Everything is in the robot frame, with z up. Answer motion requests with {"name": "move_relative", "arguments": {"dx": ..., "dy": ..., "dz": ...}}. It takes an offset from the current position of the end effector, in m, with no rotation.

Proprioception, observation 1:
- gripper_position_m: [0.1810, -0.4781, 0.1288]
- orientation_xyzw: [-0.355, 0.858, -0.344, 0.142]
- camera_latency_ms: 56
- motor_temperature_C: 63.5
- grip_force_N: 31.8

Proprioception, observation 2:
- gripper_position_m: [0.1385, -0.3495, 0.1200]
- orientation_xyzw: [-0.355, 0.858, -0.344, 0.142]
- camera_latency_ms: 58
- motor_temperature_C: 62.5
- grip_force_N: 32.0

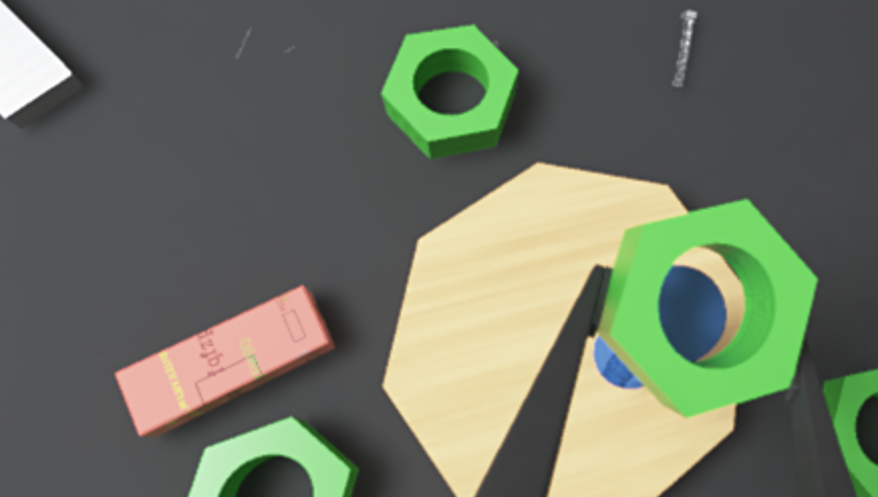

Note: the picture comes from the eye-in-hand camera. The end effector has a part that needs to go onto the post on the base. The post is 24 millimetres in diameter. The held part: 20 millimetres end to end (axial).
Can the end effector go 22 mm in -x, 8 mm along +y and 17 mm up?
{"name": "move_relative", "arguments": {"dx": -0.0220, "dy": 0.0080, "dz": 0.0170}}
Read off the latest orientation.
[-0.355, 0.858, -0.344, 0.142]
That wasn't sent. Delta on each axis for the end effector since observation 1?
[-0.0425, 0.1286, -0.0088]
